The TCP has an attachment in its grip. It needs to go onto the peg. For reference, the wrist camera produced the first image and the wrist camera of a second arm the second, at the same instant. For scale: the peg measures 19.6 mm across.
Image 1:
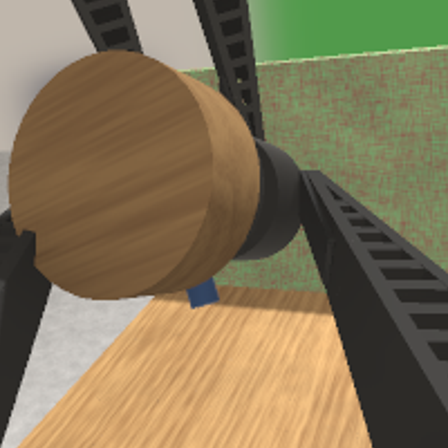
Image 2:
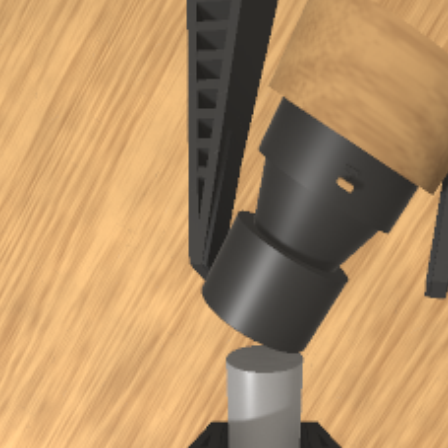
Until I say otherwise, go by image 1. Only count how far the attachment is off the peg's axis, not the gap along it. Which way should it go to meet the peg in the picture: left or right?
Left
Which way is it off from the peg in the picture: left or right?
Right
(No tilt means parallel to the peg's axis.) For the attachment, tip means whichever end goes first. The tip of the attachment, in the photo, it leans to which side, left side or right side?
right
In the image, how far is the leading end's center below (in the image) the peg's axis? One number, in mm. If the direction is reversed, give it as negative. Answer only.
8
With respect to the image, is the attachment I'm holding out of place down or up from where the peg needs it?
down
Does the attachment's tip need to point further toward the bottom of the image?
Yes
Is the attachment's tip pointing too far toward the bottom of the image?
No
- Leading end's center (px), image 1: (249, 200)
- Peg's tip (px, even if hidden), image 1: (226, 175)
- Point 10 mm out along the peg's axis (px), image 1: (229, 167)
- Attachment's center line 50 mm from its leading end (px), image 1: (146, 182)
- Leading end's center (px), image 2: (254, 317)
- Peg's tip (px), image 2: (264, 358)
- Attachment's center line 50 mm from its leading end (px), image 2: (364, 121)
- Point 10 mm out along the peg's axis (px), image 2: (264, 319)
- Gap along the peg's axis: 7 mm
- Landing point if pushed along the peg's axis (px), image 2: (254, 345)
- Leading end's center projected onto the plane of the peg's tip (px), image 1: (246, 205)
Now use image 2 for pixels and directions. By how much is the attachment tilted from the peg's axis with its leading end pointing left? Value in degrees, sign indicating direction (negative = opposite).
29
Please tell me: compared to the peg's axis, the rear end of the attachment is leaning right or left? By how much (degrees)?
Right, 29 degrees
